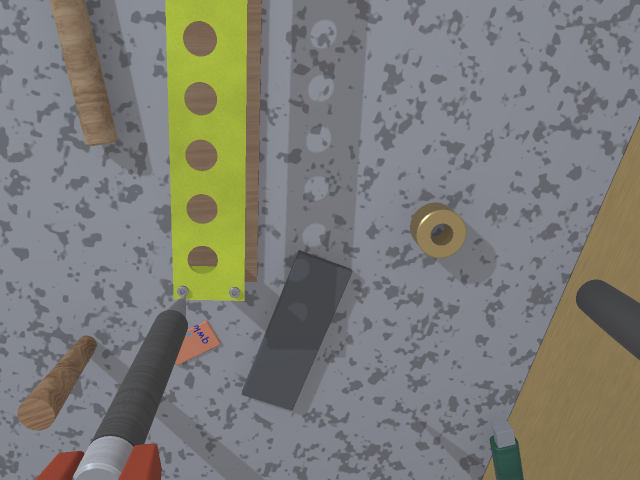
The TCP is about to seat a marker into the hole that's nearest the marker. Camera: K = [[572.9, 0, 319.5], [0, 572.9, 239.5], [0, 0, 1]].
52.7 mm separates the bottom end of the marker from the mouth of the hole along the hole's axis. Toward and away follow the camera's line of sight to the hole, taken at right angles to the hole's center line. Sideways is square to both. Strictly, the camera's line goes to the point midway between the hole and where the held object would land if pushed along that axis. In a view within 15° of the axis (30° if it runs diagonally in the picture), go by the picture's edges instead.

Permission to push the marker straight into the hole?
Not yet. Move the marker 1.1 mm right. Then slide it straight in.
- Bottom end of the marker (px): [184, 295]
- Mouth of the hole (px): [202, 260]
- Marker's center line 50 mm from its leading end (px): [162, 344]
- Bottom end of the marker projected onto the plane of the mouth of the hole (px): [200, 260]
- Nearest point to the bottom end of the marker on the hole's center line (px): [187, 295]
